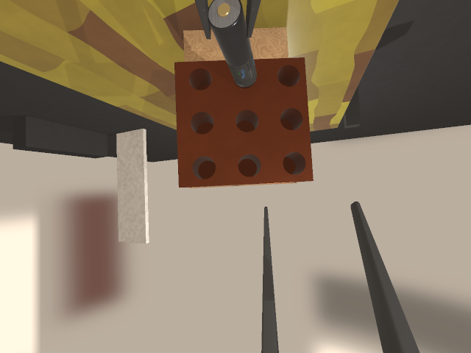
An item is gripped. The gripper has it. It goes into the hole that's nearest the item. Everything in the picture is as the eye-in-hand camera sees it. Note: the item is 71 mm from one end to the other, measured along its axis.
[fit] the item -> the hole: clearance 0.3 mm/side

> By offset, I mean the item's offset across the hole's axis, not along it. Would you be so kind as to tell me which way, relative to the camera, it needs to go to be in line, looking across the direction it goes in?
Away from the camera
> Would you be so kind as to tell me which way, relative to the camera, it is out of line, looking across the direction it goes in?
Toward the camera
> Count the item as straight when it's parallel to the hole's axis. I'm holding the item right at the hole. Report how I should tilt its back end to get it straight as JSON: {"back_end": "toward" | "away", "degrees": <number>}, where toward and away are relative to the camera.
{"back_end": "away", "degrees": 3}
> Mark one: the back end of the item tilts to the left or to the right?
left
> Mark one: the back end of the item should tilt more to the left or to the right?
right
